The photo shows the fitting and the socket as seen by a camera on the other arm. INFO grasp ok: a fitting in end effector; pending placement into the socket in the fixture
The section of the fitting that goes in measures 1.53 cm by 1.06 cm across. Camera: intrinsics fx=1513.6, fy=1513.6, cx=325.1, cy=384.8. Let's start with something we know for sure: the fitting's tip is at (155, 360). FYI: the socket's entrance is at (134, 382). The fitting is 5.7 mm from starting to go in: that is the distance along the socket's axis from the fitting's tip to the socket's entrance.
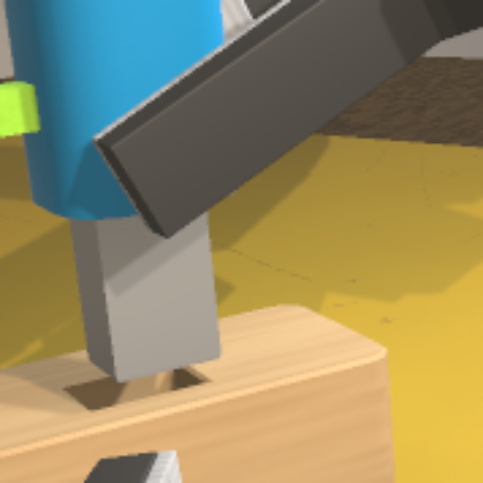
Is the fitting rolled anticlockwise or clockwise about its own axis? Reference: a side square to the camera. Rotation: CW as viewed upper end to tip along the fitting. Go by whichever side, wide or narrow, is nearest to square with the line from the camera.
Anticlockwise

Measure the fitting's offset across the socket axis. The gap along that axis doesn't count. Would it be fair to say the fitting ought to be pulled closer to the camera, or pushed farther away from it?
pushed

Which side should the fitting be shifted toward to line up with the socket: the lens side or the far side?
the far side

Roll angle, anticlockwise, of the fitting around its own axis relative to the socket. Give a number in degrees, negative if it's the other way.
0
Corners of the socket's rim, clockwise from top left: (61, 384), (172, 357), (208, 381), (92, 409)
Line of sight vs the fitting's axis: 71°
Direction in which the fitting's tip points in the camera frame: [0.07, 0.93, 0.35]
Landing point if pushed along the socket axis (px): (159, 399)
